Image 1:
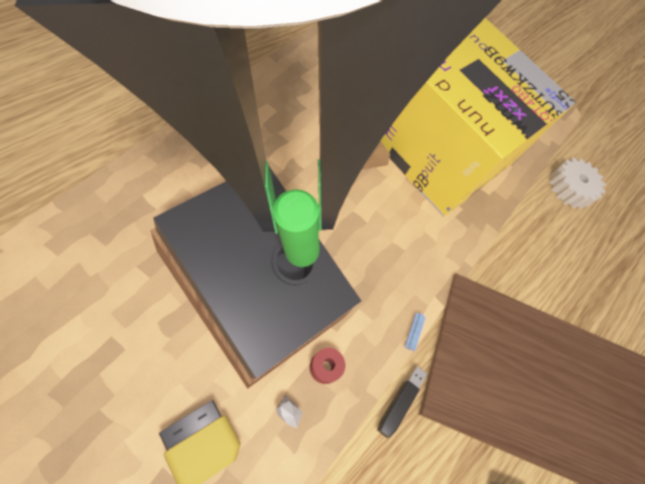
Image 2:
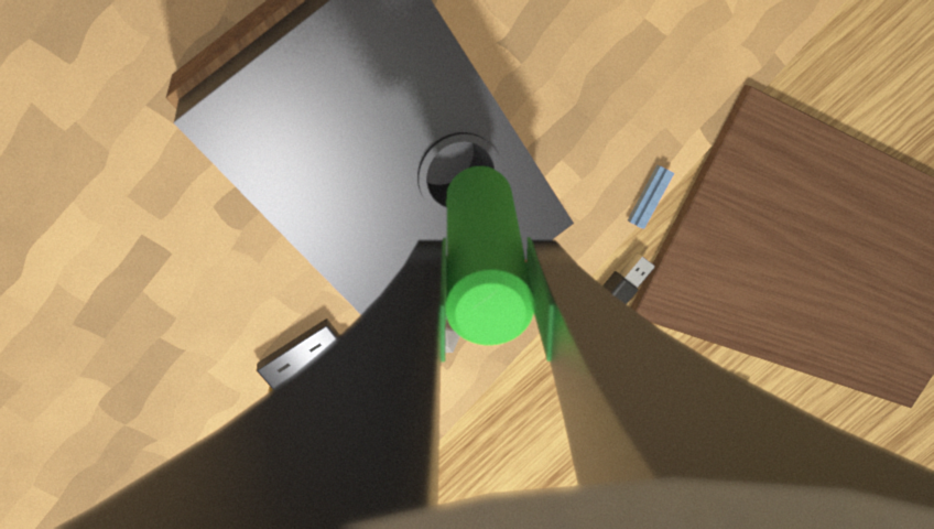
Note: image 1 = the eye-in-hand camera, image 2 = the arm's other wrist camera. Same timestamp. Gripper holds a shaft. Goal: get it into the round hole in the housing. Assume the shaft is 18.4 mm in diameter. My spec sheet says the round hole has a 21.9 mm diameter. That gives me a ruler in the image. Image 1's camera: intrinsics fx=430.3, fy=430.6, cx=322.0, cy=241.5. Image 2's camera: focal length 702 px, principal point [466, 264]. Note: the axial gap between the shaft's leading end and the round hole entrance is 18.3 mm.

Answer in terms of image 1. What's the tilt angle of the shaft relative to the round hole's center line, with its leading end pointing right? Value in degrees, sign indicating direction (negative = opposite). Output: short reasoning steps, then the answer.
Leading end at [302, 250]
50 mm back along its center line: [297, 219]
If it were straight, that would be at [329, 219]
The difference has a component of 30.9 px left
At about 2.26 px/mm, that's 30.9 / 2.26 = 13.7 mm
Its back end leans asin(13.7 / 50) = 16° that way, so its leading end points right
Final answer: 16

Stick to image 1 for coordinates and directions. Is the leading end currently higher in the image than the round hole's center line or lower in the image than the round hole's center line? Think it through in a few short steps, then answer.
Leading end at [302, 250], round hole at [295, 261]
Gap along the axis ≈ 18.3 mm
Pushed straight in, it lands at [294, 259]
Its miss has a component of 2.2 px up in the image
Scale that way ≈ 1.67 px/mm
Offset = 2.2 / 1.67 = 1.3 mm
Final answer: Higher
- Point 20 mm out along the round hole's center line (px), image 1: [303, 252]
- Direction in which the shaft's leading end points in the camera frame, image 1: [0.00, 0.29, 0.96]
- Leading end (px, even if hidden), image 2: [479, 194]
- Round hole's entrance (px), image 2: [461, 176]
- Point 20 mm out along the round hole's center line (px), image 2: [481, 201]
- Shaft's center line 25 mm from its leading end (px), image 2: [483, 233]
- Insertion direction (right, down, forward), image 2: [-0.29, -0.45, 0.84]
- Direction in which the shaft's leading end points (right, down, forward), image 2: [-0.02, -0.48, 0.88]
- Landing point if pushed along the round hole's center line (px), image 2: [460, 172]

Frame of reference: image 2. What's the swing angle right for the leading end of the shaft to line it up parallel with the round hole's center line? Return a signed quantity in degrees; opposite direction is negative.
-16
